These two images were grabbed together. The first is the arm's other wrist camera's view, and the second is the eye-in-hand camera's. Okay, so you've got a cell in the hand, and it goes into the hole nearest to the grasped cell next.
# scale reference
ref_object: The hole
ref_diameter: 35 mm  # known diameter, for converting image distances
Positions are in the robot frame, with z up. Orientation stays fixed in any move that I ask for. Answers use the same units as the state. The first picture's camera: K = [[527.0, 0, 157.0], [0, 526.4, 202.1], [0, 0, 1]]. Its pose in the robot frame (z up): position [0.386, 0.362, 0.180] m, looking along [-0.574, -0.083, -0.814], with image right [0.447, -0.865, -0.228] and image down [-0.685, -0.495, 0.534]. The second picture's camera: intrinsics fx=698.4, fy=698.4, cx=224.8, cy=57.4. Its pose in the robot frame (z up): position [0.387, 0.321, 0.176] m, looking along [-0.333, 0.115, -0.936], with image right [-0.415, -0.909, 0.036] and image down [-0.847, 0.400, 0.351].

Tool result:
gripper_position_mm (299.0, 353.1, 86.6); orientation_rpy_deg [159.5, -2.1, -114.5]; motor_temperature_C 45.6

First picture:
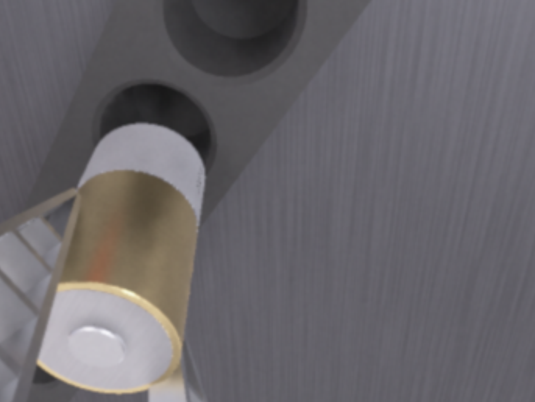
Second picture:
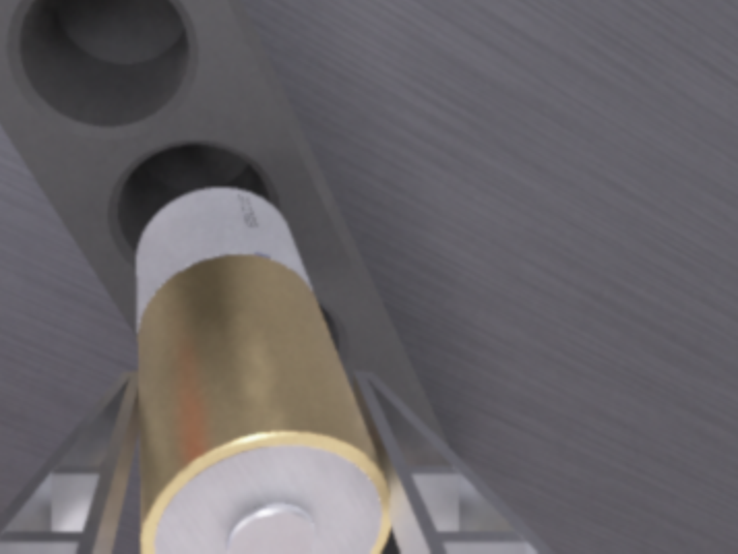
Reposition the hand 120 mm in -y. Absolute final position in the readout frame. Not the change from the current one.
(299.0, 233.1, 86.6)

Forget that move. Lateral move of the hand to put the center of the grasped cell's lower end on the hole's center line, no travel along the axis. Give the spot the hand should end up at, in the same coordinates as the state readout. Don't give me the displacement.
(302.5, 356.4, 86.6)

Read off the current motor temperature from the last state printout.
45.6 C
